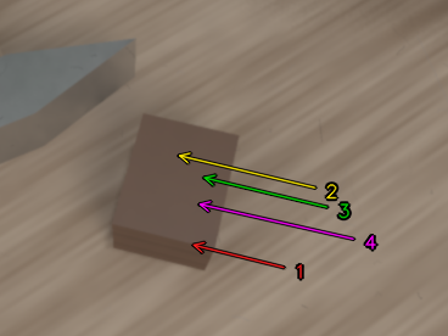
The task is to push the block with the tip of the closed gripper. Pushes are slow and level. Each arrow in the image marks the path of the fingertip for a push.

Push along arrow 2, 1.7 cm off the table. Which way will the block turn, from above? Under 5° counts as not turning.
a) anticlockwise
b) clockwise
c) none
a
